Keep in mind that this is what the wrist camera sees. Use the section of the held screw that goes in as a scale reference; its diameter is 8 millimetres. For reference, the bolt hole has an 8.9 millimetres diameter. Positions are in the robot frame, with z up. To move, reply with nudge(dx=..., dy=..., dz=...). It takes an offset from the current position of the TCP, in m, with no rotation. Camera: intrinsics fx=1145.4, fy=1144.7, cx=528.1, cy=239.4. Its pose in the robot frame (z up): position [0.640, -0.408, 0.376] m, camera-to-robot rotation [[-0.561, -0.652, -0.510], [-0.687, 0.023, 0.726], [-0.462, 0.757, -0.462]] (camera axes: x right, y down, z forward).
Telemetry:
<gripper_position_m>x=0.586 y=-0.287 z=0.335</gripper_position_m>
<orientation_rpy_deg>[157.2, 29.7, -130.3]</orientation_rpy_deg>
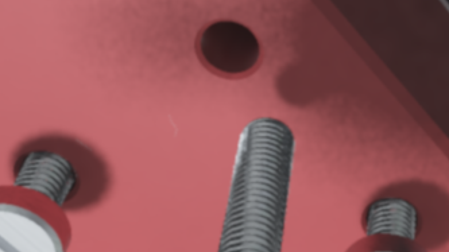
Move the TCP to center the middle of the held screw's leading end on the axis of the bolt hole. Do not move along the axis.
nudge(dx=0.010, dy=0.001, dz=0.001)
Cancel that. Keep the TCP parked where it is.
nudge(dx=0.000, dy=0.000, dz=0.000)
